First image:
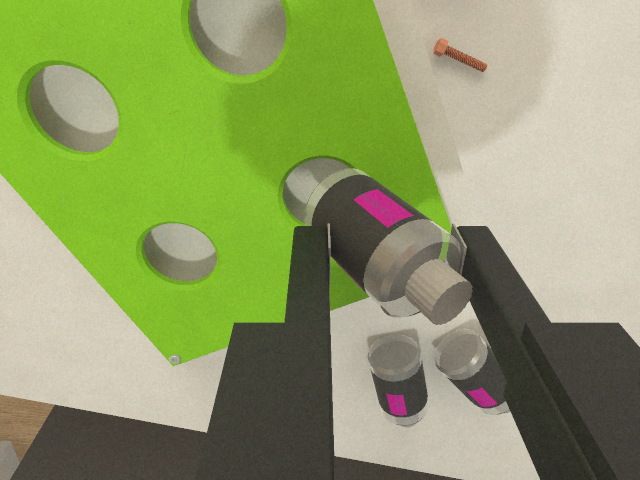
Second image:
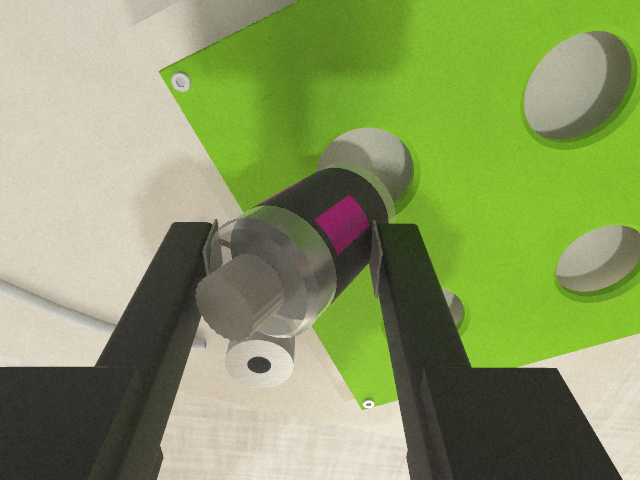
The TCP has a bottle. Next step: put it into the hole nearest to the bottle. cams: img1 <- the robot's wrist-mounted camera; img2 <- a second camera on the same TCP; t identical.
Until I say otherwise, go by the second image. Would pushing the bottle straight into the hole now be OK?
Not yet. Tilt the bottle's back end 28 degrees right and 11 degrees away from the camera, pivoting on its leading end. Move the bottle 6.8 mm right and 3.5 mm towards the camera. Then guide it straight in.
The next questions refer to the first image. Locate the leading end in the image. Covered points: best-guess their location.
(337, 204)
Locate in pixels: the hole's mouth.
(322, 198)
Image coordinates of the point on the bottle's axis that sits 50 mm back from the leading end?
(418, 274)
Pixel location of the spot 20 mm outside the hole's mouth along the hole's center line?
(323, 220)
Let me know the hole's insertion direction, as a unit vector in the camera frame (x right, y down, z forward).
[-0.01, -0.52, 0.85]
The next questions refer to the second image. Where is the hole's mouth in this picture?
(365, 177)
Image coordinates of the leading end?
(351, 209)
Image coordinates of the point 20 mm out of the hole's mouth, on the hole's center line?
(370, 203)
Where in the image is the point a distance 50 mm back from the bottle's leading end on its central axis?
(264, 277)
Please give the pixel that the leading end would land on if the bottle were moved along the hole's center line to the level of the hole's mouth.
(348, 189)
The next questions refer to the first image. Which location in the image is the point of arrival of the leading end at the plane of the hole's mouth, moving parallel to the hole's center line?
(336, 188)
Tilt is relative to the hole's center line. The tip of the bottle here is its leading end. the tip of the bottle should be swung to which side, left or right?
right
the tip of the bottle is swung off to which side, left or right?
left
